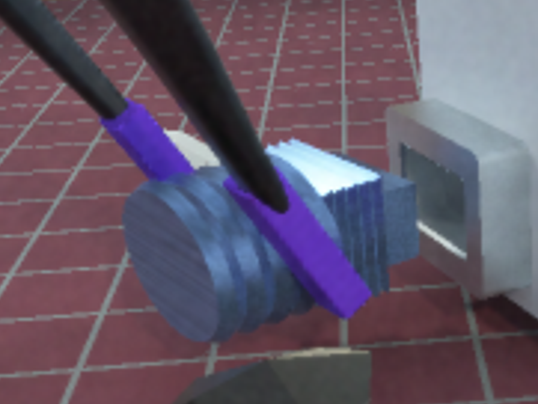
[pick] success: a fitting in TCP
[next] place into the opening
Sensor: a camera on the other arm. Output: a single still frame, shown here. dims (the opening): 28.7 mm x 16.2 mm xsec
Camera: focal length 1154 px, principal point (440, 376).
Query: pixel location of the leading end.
(380, 201)
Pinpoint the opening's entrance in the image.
(432, 199)
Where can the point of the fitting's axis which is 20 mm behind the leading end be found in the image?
(299, 226)
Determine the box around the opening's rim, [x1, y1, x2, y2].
[401, 145, 465, 257]
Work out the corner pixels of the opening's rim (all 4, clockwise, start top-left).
(401, 145), (461, 181), (465, 257), (406, 215)
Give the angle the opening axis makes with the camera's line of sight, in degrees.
67
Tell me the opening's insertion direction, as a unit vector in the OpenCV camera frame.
[0.89, -0.26, 0.37]
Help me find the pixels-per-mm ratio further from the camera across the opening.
1.9
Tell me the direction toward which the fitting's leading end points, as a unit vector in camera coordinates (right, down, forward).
[0.79, -0.33, 0.51]
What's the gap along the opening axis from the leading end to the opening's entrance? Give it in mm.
9.5 mm
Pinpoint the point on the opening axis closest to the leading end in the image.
(391, 208)
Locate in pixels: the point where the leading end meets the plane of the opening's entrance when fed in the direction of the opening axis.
(420, 192)
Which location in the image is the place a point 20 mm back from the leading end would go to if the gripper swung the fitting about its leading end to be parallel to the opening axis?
(291, 221)
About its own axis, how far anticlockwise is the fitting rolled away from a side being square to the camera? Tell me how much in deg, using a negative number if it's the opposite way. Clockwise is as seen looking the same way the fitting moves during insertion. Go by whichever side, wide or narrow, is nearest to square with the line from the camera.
-24
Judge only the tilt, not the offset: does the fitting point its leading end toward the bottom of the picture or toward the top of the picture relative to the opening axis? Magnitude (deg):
4 degrees up
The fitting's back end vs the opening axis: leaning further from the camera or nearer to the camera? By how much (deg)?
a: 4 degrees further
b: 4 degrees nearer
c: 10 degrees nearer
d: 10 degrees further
c
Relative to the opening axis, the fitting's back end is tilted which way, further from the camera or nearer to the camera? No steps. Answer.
Nearer
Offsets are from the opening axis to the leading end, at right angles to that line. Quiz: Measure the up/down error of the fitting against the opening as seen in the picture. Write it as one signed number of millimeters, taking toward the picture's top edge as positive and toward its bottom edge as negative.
+2.0 mm
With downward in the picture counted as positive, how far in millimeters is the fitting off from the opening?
-2.0 mm
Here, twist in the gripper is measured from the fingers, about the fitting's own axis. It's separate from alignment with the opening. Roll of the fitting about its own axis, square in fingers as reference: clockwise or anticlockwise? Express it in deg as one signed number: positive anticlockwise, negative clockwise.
0
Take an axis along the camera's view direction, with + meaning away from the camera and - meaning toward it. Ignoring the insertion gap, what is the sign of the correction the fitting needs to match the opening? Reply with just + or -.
-
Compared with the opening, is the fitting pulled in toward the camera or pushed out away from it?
Pushed out
